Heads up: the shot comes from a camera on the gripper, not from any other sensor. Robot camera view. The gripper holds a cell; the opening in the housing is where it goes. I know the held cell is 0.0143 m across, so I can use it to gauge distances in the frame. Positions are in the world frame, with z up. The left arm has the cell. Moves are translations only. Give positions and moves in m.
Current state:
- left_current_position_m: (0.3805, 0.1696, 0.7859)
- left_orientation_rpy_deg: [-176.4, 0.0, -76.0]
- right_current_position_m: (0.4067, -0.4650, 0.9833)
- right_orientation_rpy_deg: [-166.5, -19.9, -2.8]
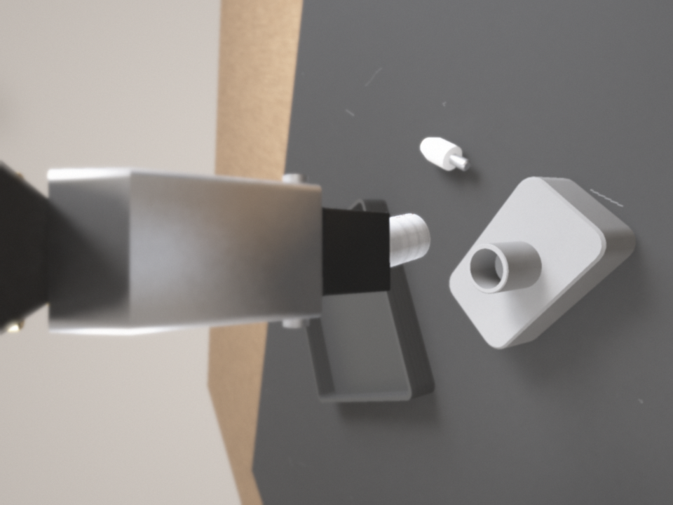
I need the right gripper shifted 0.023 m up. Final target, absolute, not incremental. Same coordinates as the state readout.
(0.4067, -0.4650, 1.0063)
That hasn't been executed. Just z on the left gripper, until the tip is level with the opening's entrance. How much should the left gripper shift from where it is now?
(0.0000, 0.0000, -0.0341)
